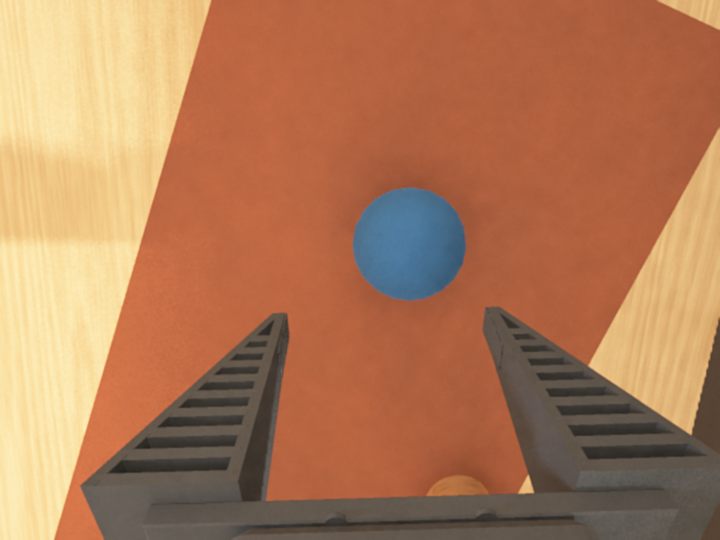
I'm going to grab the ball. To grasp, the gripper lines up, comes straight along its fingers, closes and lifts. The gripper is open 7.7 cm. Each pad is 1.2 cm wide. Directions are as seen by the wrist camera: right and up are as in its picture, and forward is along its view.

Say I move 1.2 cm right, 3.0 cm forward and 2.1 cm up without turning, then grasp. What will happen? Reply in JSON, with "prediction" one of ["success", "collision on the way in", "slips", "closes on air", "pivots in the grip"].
{"prediction": "success"}

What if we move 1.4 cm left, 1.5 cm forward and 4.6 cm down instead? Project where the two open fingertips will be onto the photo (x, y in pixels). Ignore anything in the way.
[261, 430] and [443, 424]

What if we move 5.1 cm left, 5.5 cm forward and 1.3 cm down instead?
[202, 337] and [355, 333]
